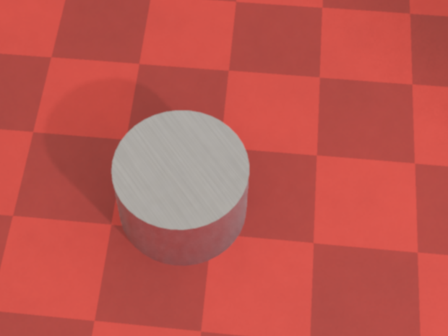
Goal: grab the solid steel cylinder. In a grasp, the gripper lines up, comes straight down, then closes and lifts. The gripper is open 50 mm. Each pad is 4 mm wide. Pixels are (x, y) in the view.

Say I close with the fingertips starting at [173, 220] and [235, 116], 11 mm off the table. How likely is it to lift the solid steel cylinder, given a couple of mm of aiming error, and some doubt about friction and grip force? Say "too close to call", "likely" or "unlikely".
unlikely
